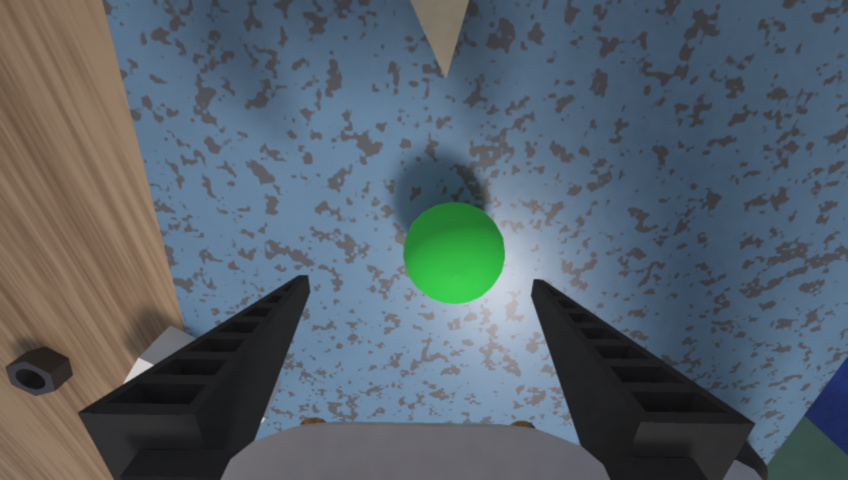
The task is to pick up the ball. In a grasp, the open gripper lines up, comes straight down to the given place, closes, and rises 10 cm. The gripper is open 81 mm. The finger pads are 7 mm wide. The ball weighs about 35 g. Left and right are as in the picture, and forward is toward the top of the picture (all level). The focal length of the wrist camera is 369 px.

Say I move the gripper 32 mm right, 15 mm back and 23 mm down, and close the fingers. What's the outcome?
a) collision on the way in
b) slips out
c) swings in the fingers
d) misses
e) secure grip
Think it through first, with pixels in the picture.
Open fingertips: [402, 285] and [586, 288]
Their height above the table: 44 mm
Way in: clear.
The fingers overlap it by 4 mm from their tips.
They meet a corner or a slope.
That's too steep for friction to hold.
Answer: b
